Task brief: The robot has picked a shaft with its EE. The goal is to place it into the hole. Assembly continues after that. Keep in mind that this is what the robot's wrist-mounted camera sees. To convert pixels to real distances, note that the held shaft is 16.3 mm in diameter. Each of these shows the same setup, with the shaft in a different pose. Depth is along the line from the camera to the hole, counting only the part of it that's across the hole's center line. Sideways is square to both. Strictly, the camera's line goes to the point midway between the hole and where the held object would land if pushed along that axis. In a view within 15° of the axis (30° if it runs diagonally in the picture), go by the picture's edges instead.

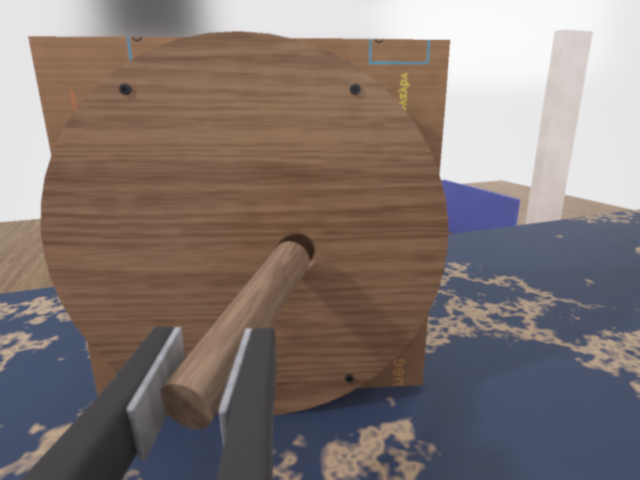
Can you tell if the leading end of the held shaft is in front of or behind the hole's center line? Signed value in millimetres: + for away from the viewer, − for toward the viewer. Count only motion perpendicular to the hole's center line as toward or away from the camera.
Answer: -0.7
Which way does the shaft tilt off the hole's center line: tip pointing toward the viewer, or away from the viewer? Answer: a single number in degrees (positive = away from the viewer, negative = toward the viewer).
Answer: -10
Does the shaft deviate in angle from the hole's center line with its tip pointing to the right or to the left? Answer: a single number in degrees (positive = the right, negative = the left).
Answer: 19
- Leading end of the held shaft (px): [292, 258]
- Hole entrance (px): [296, 253]

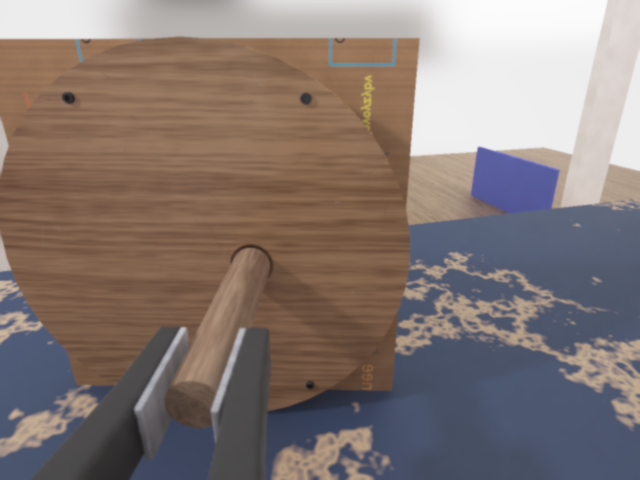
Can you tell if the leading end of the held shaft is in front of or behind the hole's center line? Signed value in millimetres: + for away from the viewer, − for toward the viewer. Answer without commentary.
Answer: 0.1
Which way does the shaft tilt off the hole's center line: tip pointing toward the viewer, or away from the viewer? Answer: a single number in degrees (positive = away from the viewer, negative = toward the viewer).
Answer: 0
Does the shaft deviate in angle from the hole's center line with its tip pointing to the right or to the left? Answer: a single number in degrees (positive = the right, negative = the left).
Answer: 0
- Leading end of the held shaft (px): [251, 264]
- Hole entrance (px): [252, 264]

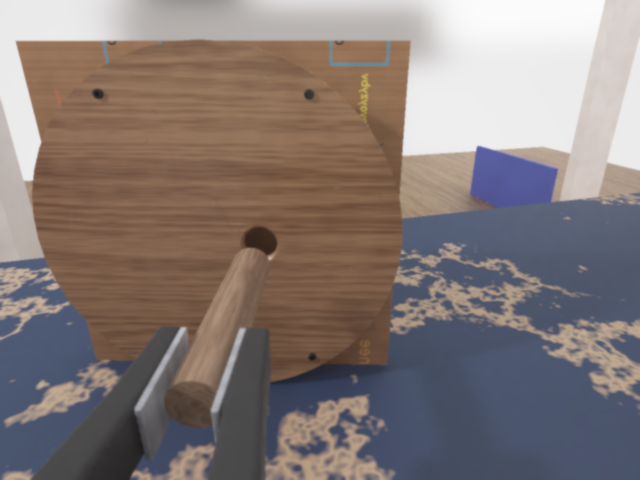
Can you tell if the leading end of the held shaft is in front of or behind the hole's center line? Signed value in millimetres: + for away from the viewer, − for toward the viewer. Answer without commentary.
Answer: 0.0
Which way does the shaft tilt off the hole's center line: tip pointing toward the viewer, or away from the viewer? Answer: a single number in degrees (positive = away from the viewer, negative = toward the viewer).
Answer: 0
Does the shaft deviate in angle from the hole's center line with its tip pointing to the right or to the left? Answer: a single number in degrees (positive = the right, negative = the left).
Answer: 0
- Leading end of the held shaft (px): [251, 264]
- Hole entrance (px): [260, 244]

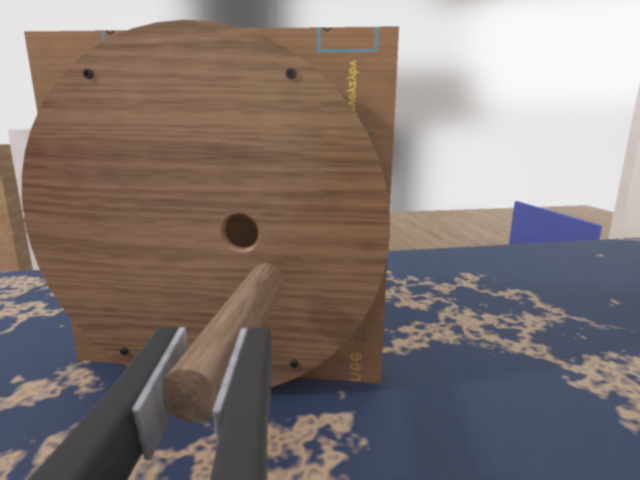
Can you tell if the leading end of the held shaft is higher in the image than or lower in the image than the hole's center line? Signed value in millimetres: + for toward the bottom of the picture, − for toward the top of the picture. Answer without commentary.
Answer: 18.3
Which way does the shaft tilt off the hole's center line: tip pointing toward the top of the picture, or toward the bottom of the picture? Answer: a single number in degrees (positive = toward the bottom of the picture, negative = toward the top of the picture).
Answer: 0
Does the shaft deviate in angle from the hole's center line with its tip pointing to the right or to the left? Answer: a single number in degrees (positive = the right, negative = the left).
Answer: 0
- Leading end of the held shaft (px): [267, 280]
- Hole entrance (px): [240, 233]

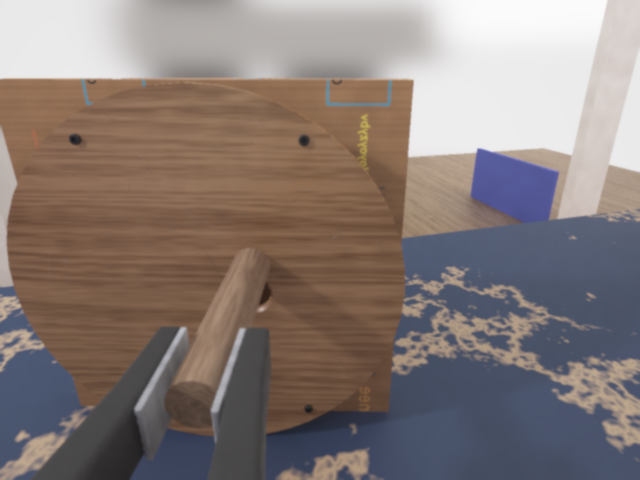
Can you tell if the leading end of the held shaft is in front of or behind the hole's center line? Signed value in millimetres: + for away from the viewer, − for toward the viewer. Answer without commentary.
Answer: -15.0
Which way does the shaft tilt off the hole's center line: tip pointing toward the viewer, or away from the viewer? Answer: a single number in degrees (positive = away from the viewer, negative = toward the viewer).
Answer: 0
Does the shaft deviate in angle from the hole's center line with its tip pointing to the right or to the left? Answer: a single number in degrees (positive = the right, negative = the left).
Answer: 0
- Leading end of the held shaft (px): [251, 264]
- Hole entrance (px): [252, 294]

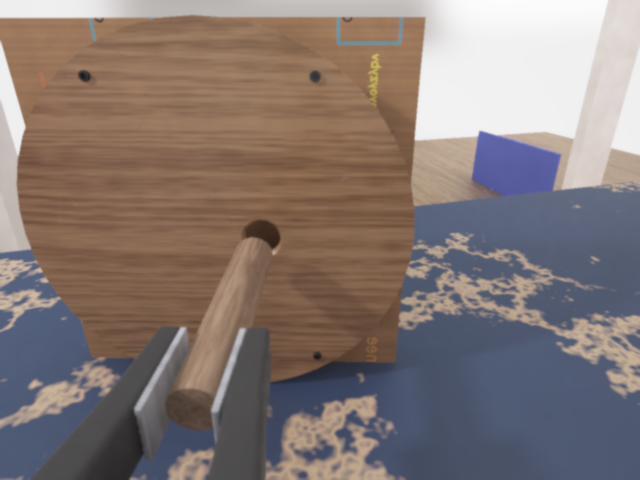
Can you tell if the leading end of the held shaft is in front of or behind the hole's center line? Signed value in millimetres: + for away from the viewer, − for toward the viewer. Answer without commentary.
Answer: 2.5
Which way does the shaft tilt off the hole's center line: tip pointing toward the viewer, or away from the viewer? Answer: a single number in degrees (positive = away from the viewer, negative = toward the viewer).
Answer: -3
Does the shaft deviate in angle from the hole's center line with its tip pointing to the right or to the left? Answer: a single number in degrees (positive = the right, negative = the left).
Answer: 0
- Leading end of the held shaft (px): [254, 253]
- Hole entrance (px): [262, 238]

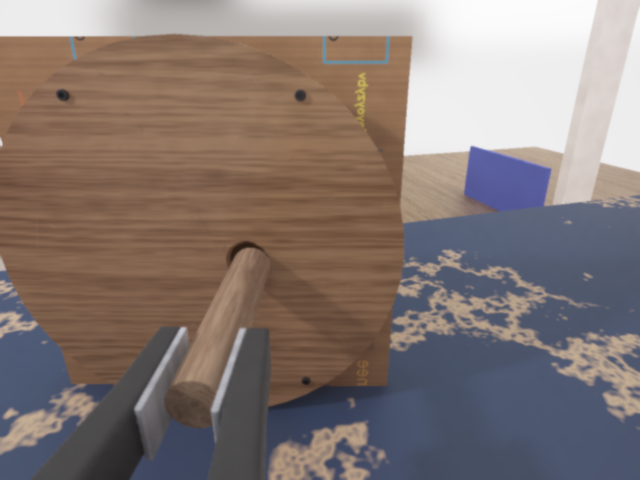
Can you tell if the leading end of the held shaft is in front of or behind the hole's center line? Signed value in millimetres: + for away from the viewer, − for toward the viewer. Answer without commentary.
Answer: 0.1
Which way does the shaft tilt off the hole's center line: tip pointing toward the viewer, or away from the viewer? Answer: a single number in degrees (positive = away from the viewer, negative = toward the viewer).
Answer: 0
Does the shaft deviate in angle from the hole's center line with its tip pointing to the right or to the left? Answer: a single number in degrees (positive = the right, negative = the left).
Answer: 1
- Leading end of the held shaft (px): [251, 264]
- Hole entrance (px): [247, 260]

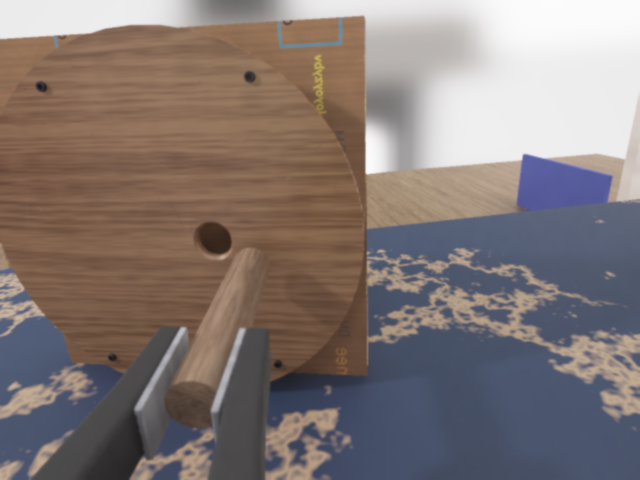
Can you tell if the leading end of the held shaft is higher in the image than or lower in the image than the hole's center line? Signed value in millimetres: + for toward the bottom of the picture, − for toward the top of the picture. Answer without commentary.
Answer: 6.6
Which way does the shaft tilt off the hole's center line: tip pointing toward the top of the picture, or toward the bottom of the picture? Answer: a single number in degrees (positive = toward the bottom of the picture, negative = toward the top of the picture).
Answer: -2
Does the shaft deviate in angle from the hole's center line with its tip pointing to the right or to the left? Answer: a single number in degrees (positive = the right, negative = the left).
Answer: -5
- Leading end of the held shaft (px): [251, 264]
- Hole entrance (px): [213, 241]
